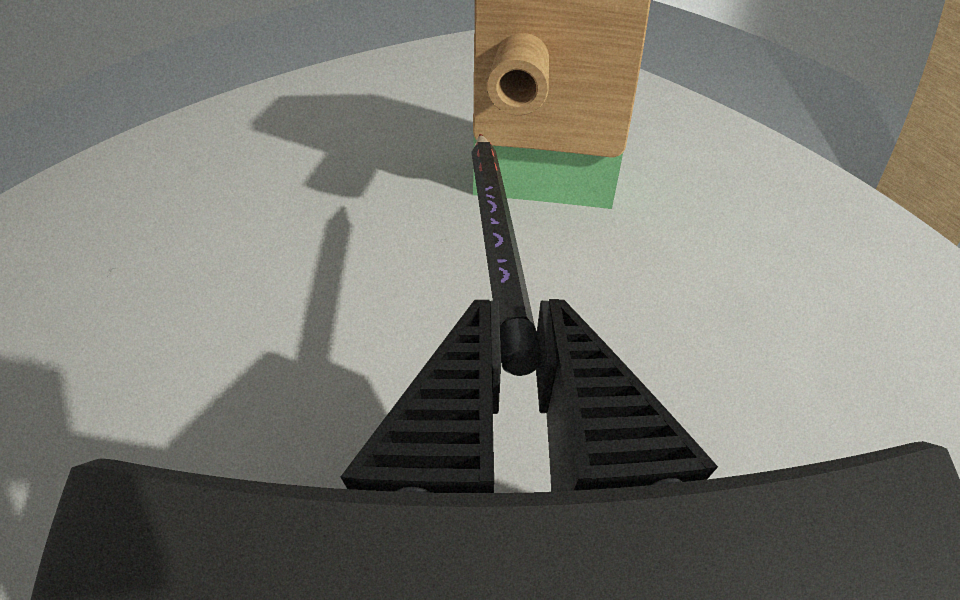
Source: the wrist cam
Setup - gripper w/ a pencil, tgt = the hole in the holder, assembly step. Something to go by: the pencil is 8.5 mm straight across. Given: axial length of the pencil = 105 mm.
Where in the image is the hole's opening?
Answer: x=517, y=87

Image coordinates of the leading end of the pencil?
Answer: x=480, y=134

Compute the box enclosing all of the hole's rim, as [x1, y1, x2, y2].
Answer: [498, 70, 536, 105]

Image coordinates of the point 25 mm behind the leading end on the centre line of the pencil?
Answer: x=486, y=168

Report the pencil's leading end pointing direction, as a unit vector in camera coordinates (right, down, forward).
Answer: [-0.08, -0.70, 0.71]

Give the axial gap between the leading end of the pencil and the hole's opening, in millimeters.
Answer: 2.9

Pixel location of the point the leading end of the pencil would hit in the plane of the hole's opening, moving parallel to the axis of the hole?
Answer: x=481, y=131

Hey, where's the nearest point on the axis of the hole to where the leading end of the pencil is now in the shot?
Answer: x=516, y=90

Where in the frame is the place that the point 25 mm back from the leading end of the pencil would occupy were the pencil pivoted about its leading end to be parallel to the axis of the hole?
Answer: x=470, y=167

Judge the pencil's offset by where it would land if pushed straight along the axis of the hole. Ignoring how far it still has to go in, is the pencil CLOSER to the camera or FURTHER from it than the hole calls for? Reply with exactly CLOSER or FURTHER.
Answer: FURTHER

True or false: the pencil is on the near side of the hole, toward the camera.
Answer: False

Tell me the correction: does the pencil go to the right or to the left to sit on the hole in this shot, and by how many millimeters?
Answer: To the right, 8.7 millimeters

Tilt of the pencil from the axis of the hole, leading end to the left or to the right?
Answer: Left

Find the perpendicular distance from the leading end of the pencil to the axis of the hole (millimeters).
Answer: 22.1
